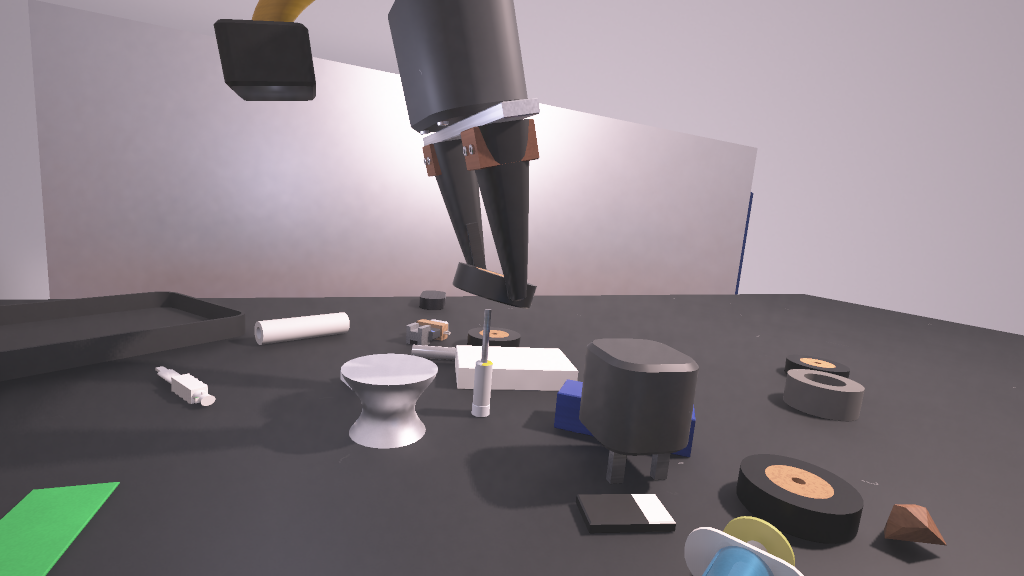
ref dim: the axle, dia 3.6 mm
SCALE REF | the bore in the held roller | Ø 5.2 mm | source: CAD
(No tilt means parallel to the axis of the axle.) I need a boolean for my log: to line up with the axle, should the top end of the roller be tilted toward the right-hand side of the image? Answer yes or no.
no
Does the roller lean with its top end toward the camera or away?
away
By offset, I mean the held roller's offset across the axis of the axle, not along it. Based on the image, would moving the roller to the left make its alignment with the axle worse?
No
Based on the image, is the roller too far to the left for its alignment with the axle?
No
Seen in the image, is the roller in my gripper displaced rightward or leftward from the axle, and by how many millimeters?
Rightward, 1.1 mm
